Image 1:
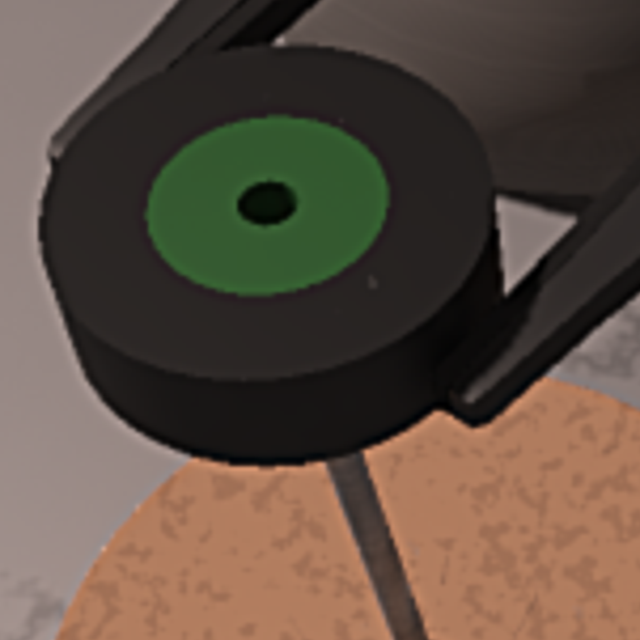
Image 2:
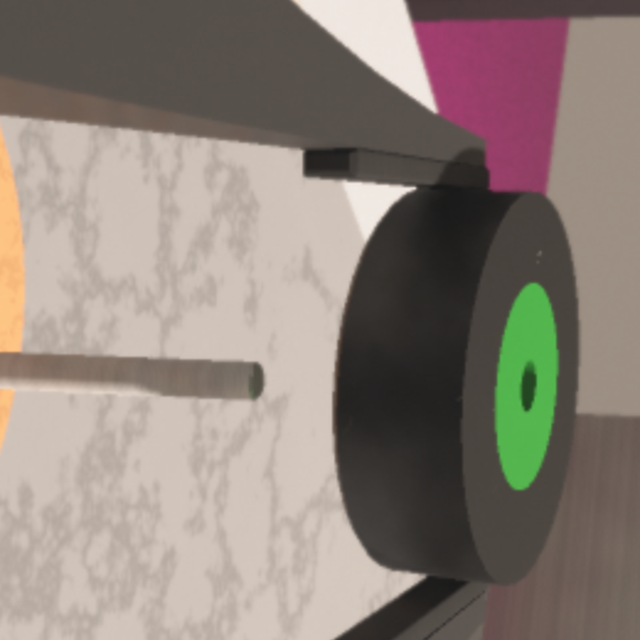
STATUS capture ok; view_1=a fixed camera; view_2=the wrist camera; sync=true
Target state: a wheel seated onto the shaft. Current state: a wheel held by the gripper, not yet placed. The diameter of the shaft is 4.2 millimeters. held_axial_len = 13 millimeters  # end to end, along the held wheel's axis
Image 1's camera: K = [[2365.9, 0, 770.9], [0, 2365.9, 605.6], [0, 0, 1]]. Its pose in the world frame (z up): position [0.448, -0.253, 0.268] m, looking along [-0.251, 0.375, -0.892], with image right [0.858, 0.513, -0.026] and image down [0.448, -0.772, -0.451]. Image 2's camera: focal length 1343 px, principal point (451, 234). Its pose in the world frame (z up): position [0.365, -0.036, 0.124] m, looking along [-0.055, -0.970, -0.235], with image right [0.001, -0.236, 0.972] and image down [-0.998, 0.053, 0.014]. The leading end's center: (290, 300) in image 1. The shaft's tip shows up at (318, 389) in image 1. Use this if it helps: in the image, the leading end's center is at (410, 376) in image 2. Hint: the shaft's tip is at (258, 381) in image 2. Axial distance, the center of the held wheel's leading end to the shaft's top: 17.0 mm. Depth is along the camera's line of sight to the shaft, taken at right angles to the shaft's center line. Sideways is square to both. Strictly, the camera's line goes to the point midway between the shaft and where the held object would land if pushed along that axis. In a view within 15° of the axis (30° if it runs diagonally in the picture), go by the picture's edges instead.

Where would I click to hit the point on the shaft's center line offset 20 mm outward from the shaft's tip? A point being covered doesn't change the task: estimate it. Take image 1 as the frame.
(275, 274)
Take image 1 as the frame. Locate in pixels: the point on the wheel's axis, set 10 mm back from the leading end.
(273, 226)
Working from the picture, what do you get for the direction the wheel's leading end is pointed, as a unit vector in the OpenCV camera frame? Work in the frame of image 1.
[-0.02, 0.55, 0.84]
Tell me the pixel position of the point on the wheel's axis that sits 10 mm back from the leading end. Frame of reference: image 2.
(500, 383)
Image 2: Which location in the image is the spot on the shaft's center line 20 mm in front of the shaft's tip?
(437, 388)
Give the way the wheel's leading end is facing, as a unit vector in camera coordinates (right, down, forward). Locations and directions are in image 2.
[-0.94, -0.04, 0.35]
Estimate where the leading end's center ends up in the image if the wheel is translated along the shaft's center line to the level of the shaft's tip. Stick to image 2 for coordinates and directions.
(259, 370)
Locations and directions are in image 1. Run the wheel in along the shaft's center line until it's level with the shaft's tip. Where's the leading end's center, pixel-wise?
(325, 397)
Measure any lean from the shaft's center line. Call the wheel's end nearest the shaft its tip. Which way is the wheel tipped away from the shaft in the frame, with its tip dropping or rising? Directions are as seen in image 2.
rising
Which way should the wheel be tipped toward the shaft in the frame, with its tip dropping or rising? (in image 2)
dropping
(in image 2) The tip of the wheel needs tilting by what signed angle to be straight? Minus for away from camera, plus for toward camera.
+7°
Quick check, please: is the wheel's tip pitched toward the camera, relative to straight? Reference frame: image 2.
No
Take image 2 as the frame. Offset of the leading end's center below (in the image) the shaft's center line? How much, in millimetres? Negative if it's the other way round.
-1.2
